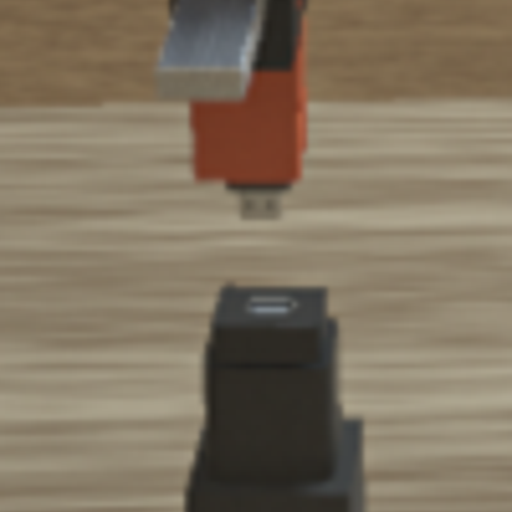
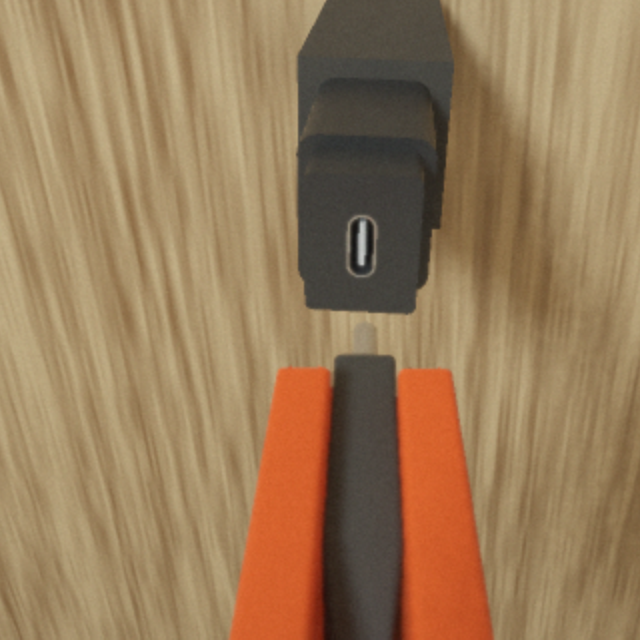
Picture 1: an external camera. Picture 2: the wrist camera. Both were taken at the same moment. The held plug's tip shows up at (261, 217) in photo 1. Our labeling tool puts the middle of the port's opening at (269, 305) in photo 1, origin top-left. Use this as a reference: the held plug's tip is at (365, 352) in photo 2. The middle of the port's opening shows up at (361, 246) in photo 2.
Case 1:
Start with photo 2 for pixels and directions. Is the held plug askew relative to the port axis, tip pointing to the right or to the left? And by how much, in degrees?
3° left
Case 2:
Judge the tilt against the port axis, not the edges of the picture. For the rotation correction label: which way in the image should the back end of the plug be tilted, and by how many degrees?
Left, 3°
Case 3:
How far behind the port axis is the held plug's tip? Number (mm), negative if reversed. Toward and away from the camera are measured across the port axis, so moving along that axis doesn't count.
1
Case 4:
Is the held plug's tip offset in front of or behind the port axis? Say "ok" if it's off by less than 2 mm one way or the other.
ok
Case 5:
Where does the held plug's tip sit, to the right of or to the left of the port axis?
right
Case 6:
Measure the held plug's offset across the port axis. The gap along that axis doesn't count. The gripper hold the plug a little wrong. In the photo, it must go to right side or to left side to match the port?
Left side
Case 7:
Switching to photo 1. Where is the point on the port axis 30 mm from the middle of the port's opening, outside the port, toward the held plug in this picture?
(263, 166)
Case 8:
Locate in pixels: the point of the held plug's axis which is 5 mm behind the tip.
(260, 194)
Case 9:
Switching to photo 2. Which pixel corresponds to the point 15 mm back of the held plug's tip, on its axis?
(363, 469)
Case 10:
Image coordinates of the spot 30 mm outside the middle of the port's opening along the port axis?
(343, 418)
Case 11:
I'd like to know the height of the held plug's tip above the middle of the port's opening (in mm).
20
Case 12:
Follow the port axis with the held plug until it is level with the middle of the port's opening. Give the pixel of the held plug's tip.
(372, 251)
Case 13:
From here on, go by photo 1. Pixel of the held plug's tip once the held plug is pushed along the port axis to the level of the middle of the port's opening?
(265, 309)
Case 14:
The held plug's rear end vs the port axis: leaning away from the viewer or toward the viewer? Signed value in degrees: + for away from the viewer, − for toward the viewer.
-3
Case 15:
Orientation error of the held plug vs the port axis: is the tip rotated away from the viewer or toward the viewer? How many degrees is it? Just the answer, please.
3° away
